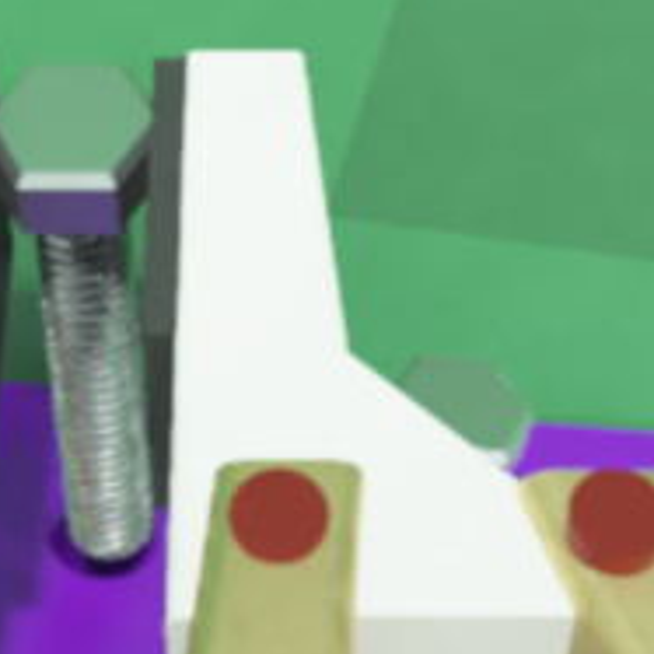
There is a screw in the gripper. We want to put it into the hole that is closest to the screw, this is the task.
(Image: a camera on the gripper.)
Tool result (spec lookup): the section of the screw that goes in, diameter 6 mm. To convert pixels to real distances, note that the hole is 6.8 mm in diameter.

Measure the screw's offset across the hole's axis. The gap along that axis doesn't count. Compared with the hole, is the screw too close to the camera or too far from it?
Too close
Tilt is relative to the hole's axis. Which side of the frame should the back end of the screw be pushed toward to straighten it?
Right
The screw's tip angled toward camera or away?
away
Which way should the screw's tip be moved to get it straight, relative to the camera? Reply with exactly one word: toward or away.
toward
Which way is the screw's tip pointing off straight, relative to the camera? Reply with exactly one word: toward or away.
away
